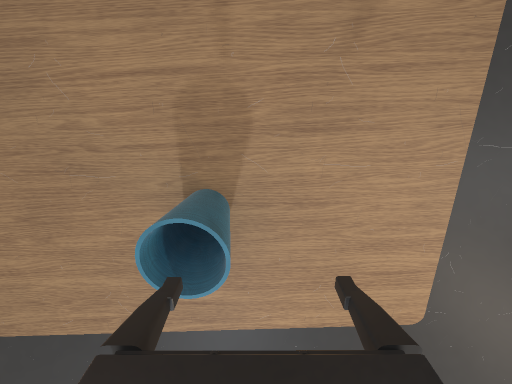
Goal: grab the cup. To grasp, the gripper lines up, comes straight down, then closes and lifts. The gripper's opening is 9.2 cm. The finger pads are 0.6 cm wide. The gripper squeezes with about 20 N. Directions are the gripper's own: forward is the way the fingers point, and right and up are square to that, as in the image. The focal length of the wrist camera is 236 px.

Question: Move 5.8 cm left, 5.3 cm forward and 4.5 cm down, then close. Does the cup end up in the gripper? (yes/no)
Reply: no

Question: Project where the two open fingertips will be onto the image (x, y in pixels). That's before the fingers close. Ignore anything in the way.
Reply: (140, 281) and (244, 281)

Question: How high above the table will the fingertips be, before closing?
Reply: 7.8 cm

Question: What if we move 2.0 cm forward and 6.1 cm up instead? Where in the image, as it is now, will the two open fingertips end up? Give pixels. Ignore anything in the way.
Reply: (181, 176) and (335, 175)

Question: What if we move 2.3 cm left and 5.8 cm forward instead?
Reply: (175, 234) and (285, 233)

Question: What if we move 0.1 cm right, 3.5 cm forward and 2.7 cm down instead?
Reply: (201, 279) and (319, 278)

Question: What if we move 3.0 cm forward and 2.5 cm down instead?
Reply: (198, 281) and (319, 281)
